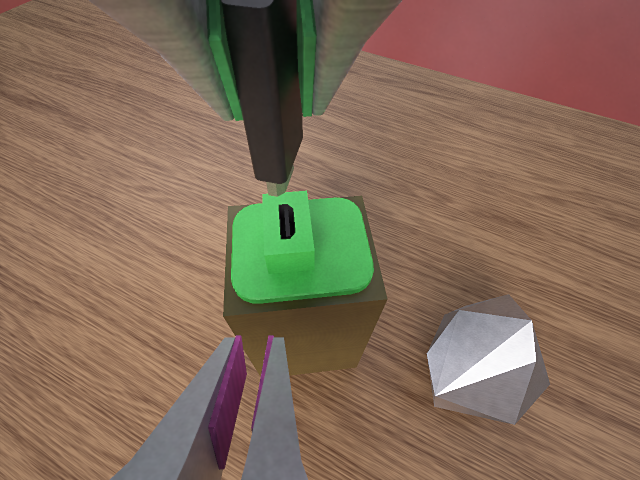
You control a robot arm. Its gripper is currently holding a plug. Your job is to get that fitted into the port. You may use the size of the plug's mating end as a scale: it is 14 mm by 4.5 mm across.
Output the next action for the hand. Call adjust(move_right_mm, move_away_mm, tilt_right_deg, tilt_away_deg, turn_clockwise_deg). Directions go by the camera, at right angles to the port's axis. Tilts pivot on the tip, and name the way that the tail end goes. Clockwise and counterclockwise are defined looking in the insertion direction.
adjust(0.0, -4.4, 0, 0, -19)
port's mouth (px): [286, 220]
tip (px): [282, 179]
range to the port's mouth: 11.1 cm
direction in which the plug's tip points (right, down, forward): [-0.02, 0.55, 0.83]
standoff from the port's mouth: 14.6 mm
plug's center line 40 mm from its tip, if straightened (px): [267, 39]
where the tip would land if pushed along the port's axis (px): [285, 210]
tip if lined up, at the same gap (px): [283, 190]
